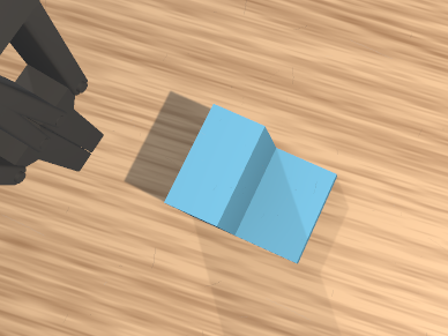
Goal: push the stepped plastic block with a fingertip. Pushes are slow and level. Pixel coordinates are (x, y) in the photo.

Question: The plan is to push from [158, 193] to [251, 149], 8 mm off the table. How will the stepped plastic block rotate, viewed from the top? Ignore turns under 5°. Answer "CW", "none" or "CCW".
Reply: CW

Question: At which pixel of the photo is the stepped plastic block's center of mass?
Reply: [237, 180]

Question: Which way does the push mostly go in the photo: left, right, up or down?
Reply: right
